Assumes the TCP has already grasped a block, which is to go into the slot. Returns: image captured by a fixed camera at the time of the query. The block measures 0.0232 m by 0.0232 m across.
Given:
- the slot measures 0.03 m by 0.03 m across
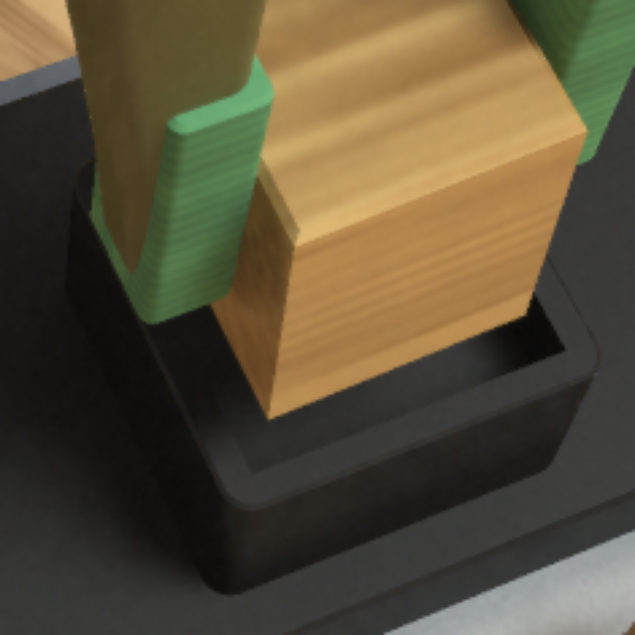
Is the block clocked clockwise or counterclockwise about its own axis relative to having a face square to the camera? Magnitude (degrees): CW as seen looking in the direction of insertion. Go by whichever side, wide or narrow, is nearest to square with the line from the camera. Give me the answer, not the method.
Counterclockwise, 35 deg
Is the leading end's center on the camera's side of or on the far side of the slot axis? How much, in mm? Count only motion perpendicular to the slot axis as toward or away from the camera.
Camera's side, 4.5 mm
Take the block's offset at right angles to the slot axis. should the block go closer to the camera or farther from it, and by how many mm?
farther from the camera, 4.5 mm
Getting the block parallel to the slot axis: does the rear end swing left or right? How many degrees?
Right, 2 deg
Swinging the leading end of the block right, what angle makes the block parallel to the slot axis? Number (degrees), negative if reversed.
-2
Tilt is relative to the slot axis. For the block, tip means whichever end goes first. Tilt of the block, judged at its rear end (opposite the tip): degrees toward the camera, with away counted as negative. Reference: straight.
2°
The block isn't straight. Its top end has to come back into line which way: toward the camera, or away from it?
away
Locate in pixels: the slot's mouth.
(335, 265)
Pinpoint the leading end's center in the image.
(335, 252)
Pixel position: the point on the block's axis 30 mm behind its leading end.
(367, 73)
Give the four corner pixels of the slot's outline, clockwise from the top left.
(108, 182), (411, 72), (566, 350), (252, 474)
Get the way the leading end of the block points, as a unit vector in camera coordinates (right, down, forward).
[-0.02, 0.43, 0.90]
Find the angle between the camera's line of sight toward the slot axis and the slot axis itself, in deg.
28 deg
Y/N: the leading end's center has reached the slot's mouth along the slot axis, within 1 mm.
No
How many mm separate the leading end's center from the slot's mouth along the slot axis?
10.7 mm
